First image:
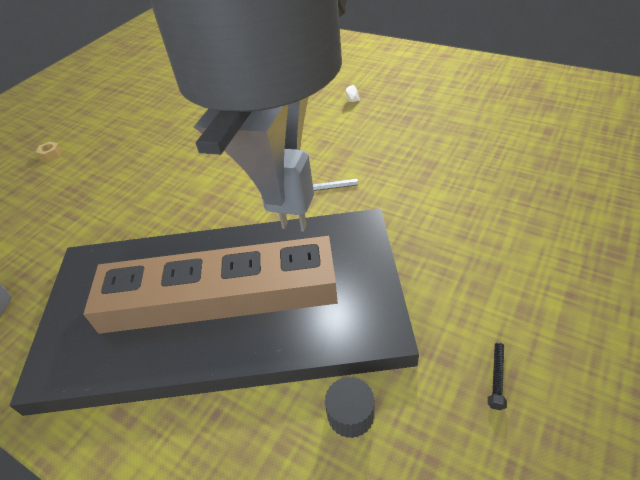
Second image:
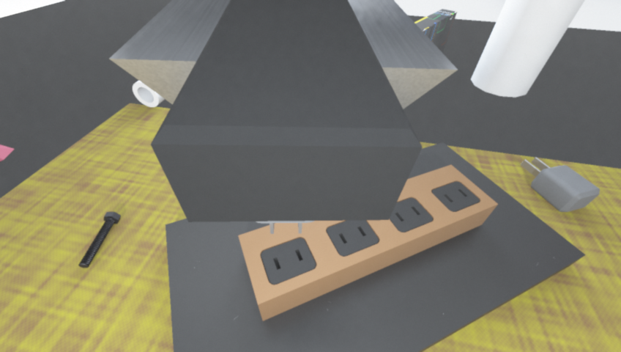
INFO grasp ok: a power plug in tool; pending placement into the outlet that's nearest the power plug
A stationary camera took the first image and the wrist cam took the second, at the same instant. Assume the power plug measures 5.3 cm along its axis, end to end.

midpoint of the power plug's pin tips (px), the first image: [294, 227]
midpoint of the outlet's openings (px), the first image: [300, 257]
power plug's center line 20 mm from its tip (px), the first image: [289, 203]
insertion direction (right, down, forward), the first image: [0.08, 0.68, 0.73]
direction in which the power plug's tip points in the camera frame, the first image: [0.10, 0.71, 0.70]
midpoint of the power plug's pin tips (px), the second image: [286, 228]
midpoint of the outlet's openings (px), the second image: [288, 259]
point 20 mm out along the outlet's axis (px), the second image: [286, 238]
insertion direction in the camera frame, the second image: [-0.02, 0.71, 0.70]
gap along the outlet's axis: 29.0 mm
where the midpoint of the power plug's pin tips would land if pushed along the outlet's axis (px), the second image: [288, 259]
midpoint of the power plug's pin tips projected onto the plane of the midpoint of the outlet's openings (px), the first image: [299, 257]
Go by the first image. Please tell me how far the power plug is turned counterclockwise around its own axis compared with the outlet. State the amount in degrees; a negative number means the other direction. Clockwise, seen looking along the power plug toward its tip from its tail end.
-21
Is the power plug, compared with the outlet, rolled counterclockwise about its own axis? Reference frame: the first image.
no
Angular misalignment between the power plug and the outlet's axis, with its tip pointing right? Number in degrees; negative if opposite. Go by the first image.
1
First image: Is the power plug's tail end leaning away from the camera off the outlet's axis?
yes
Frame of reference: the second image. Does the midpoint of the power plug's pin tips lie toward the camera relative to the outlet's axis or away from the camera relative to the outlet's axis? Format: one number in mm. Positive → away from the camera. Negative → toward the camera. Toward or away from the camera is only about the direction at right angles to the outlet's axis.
-0.1
